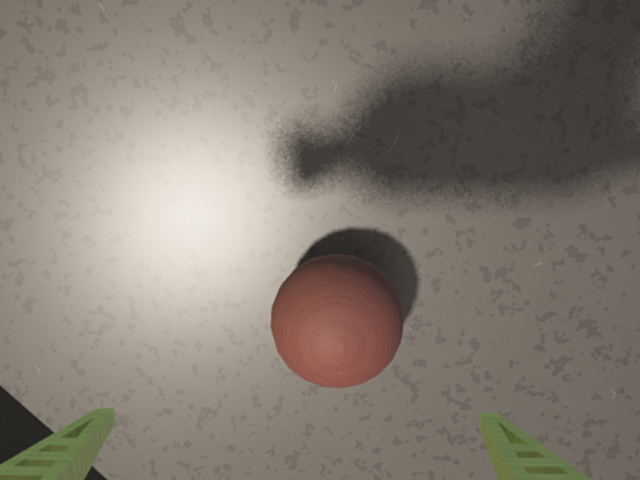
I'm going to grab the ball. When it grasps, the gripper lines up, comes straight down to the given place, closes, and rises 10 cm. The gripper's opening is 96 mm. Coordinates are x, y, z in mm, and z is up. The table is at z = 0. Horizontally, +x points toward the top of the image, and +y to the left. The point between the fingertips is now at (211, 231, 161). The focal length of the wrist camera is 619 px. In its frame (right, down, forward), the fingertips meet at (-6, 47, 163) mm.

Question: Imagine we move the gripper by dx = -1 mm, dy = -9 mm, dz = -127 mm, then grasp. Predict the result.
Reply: It slips out as the fingers close.
